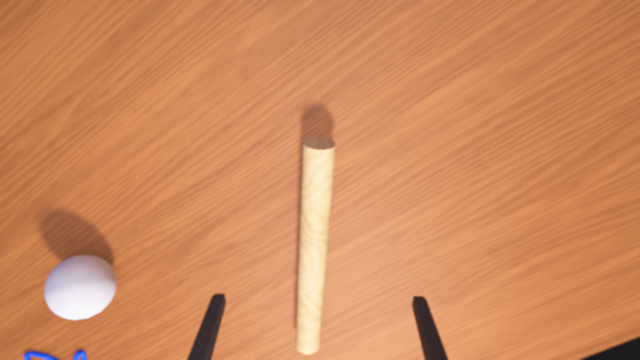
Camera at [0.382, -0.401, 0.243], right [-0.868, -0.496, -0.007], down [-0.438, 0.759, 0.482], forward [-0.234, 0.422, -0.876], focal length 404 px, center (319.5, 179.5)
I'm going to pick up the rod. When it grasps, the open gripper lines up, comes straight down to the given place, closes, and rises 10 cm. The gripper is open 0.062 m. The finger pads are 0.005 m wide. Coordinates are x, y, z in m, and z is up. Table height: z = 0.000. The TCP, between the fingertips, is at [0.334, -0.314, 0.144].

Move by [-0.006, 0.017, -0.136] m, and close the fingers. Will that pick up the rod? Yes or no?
Yes
